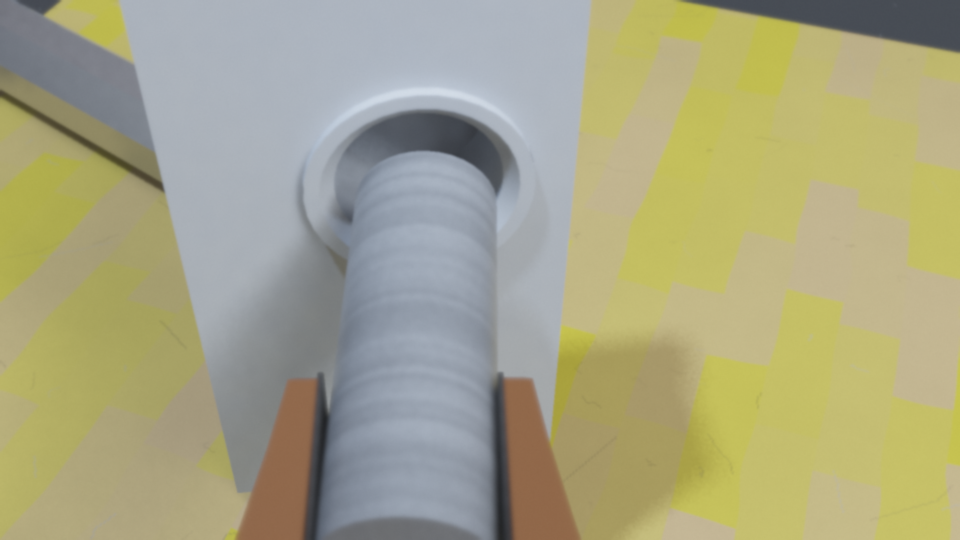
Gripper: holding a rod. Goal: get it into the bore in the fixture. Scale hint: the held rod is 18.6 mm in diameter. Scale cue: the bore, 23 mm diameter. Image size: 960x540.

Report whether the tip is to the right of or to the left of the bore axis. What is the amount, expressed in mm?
0.5 mm right
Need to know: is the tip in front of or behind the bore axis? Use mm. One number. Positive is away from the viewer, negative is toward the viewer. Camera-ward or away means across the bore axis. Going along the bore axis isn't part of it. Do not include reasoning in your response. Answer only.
-0.1
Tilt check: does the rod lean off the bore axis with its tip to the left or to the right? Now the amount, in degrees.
8° right
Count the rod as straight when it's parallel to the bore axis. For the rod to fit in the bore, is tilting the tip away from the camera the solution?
Yes
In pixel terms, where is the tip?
(426, 205)
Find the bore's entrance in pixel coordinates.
(420, 191)
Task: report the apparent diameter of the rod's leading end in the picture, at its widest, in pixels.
141
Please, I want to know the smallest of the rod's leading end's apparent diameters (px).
102
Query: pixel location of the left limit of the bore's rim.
(335, 203)
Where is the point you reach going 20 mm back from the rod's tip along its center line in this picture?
(419, 320)
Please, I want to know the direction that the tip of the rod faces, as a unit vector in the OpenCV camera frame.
[0.01, -0.73, 0.68]
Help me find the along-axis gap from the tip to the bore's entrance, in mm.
2.9
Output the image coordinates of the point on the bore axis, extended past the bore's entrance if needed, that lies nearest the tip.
(422, 206)
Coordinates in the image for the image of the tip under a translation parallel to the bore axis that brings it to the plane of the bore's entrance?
(424, 191)
